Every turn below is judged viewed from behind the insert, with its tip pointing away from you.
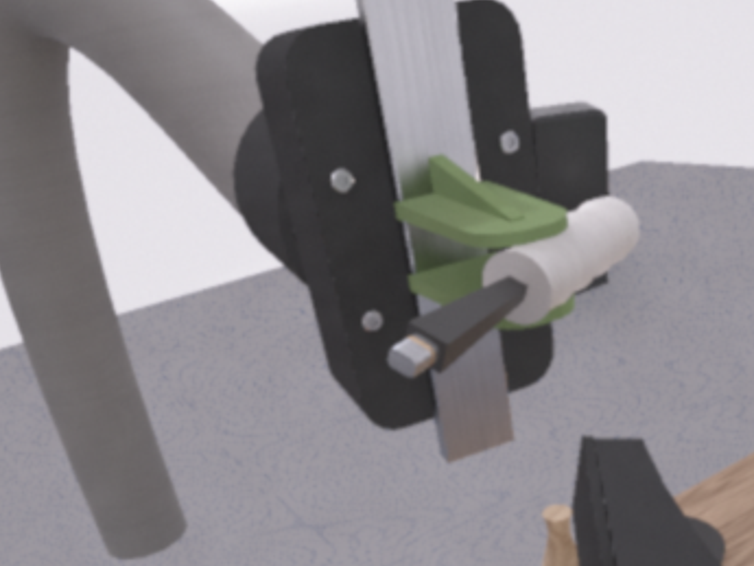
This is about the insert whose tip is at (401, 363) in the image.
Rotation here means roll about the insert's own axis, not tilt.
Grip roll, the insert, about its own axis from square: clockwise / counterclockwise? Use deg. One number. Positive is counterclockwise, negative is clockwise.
+25

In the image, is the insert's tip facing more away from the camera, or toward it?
toward
